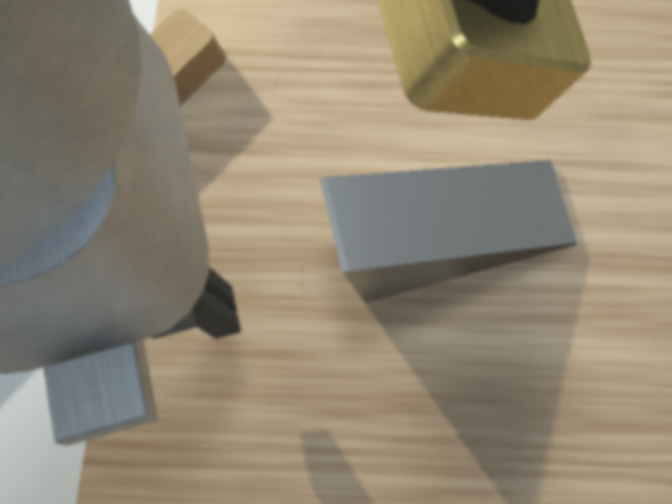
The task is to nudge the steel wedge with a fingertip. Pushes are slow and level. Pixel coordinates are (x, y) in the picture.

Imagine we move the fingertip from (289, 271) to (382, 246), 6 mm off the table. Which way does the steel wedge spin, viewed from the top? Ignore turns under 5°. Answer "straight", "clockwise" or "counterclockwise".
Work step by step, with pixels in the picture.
In the picture, it goes mostly right.
The center of mass is at (425, 227). Projected to the push's height, it's at (428, 234).
The push's line passes through the center of mass.
Pushing right, through the center of mass, slides it with almost no turn.
Answer: straight
